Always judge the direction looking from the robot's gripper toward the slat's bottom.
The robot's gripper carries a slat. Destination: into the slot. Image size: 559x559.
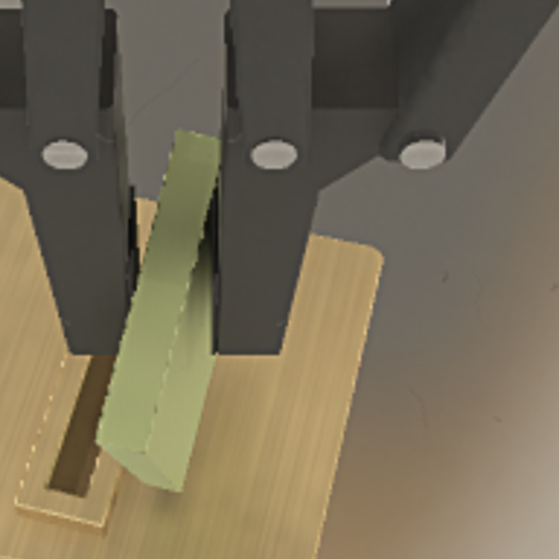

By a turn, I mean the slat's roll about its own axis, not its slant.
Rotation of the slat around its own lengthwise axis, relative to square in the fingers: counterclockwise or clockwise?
clockwise
